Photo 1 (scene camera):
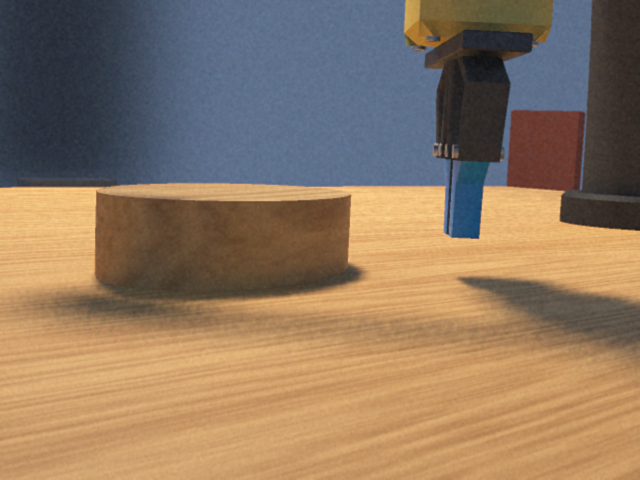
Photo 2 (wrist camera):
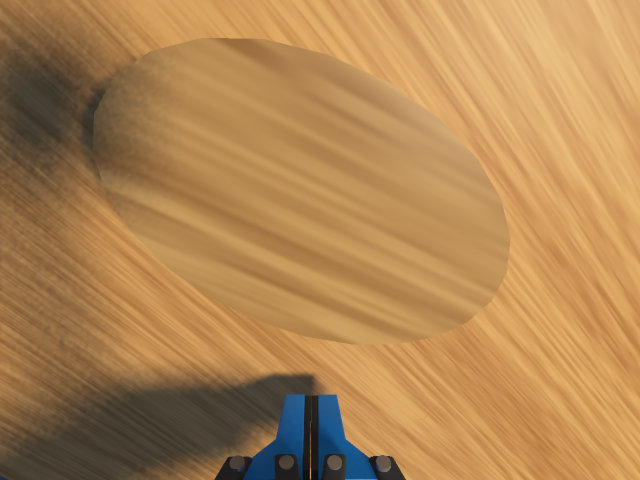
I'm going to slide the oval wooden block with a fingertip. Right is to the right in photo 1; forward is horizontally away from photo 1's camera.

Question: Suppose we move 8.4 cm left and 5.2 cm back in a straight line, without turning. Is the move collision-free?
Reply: No.
